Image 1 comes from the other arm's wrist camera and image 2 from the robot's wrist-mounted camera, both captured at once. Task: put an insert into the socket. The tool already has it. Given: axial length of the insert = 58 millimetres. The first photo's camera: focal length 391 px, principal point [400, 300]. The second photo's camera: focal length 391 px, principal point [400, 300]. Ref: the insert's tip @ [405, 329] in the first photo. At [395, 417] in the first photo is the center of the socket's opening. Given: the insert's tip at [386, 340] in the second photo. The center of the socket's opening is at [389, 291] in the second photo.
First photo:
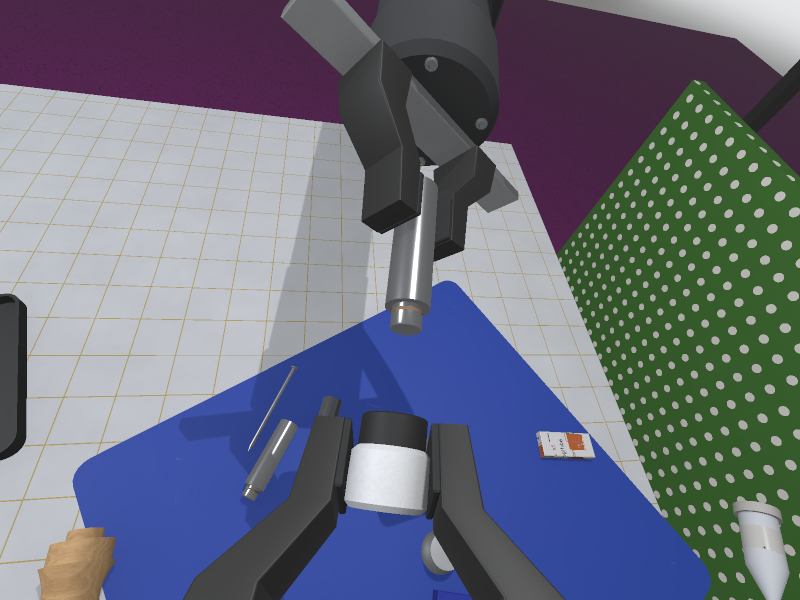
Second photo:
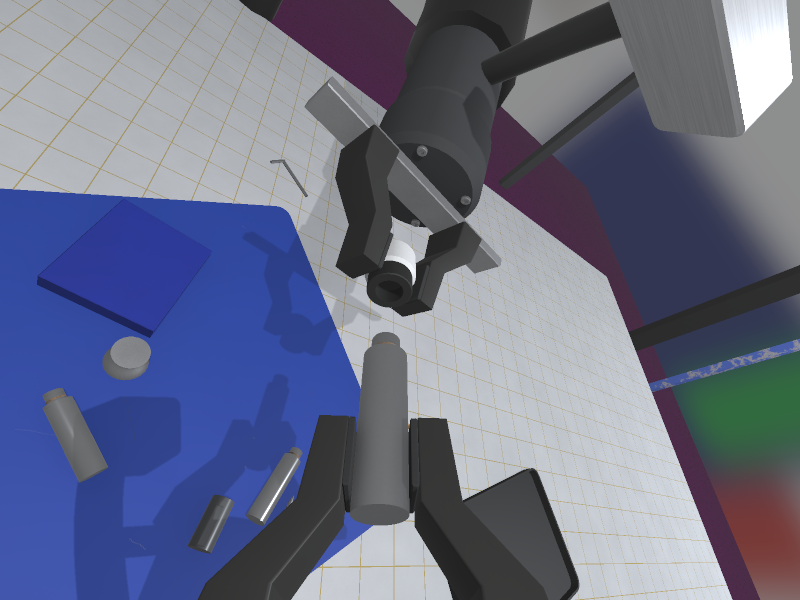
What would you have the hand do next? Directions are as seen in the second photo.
It's lined up and straight, so push it straight in.
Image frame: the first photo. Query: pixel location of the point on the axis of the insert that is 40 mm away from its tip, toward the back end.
[414, 228]
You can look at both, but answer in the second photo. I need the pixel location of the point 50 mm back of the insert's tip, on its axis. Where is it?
[380, 481]
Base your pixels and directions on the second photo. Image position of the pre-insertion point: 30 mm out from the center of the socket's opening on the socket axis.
[385, 346]
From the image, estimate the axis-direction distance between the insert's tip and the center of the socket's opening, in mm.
27.6 mm
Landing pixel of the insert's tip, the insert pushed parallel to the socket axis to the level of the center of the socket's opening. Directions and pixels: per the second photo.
[389, 291]
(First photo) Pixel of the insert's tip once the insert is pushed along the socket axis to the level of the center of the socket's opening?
[395, 417]
